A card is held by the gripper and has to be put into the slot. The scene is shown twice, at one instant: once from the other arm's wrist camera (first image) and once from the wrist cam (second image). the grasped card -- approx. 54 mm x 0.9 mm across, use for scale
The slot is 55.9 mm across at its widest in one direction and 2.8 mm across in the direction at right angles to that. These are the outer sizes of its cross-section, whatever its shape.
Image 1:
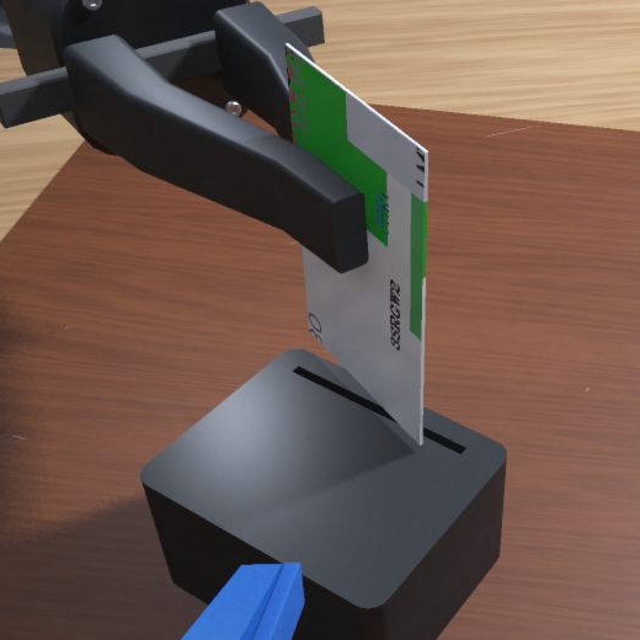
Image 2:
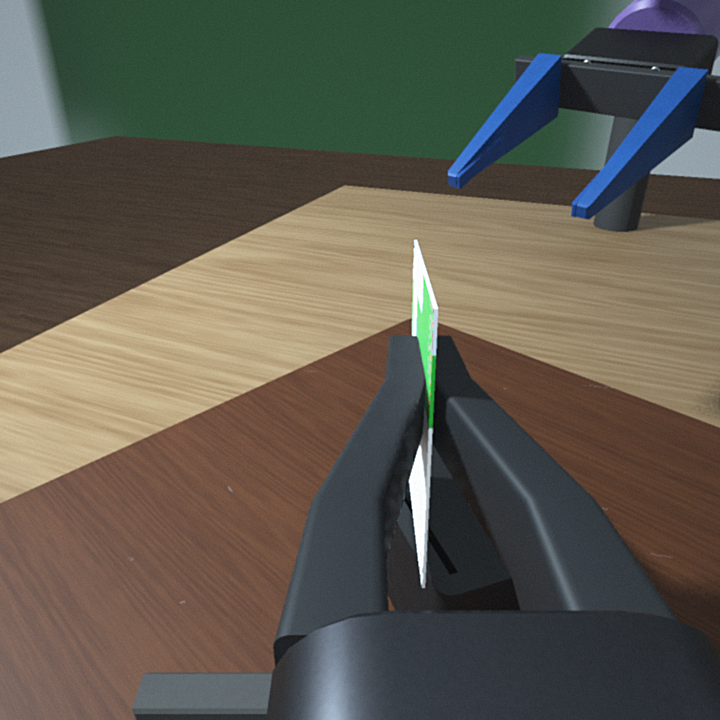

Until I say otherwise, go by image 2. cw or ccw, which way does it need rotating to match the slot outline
ccw
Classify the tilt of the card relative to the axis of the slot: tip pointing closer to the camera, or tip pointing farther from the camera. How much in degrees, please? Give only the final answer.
closer, 1°
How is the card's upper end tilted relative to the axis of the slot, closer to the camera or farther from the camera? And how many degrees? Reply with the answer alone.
farther, 1°
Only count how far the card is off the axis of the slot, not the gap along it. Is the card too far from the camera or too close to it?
Too close to the camera, by 7.6 mm.
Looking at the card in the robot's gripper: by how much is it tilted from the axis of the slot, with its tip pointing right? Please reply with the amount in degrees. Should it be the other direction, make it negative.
1
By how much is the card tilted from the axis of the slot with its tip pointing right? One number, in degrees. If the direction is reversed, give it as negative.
1
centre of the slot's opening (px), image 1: (376, 408)
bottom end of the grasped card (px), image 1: (362, 385)
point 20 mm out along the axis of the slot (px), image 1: (373, 352)
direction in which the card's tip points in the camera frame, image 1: [-0.09, 0.72, 0.69]
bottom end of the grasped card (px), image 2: (415, 522)
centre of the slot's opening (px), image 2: (415, 512)
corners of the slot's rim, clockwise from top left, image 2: (381, 464), (388, 462), (458, 572), (449, 574)
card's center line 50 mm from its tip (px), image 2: (420, 388)
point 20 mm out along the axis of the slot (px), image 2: (418, 465)
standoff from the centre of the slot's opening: 2.5 mm
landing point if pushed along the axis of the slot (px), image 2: (415, 528)
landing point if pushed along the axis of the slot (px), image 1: (363, 391)
